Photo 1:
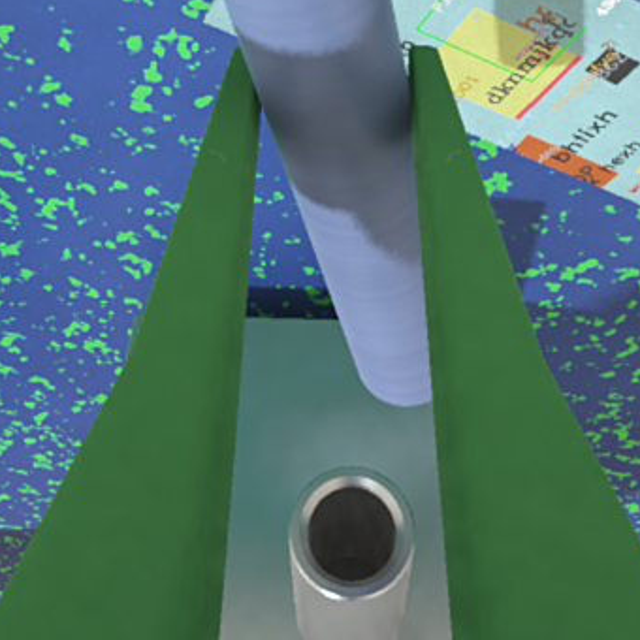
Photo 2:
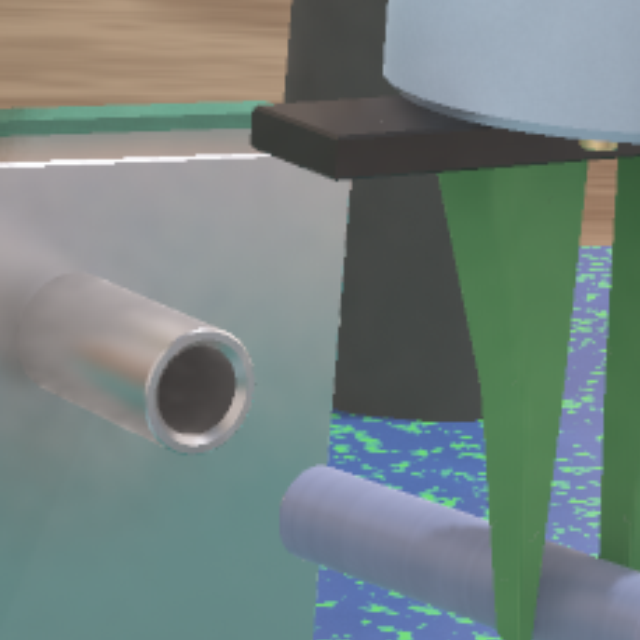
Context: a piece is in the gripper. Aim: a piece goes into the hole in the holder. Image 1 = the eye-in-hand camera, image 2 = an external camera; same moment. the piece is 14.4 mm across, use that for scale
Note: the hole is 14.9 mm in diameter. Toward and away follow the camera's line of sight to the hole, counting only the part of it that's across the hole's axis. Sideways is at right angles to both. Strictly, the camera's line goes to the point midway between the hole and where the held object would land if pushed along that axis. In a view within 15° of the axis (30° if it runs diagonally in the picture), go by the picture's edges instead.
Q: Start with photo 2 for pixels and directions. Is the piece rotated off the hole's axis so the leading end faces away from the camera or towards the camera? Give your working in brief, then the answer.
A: If it were straight, the piece would be seen about 37° from end-on
It's seen about 48° from end-on
Its back end leans 48 - 37 = 11° away from the camera, so its leading end points towards the camera
So: towards
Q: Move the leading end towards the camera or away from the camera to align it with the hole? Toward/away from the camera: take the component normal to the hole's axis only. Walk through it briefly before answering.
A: Photo 2: leading end at (303, 508), hole at (201, 392)
Photo 1: leading end at (410, 363), hole at (351, 529)
Let g be the gap along the axis, d the offset away from photo 2's camera, and s the offset downward in photo 2
s ≈ 9.5 mm
In photo 2 it looks 21.4 mm out along the axis: 0.58 g + 0.82 d - 0.01 s = 21.4
In photo 1 it looks 7.4 mm across the axis (right is positive): -0.91 d + 0.41 s = 7.4
Solving: g = 42.5 mm, d = -3.9 mm
So: away
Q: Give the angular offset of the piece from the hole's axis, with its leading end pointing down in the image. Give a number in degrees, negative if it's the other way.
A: 5
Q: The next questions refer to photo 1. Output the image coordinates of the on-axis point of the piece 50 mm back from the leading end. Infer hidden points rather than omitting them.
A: (341, 114)
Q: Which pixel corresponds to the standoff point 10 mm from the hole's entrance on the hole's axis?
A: (352, 505)
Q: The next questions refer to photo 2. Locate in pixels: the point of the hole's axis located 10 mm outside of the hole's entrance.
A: (234, 407)
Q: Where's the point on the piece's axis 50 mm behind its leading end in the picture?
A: (550, 595)
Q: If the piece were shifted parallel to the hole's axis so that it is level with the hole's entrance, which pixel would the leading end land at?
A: (158, 438)
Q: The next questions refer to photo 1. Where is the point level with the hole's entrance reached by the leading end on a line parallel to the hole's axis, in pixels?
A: (396, 487)
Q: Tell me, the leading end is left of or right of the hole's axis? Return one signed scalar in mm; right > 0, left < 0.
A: 6.9
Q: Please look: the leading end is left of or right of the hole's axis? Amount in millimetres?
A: right, 6.9 mm
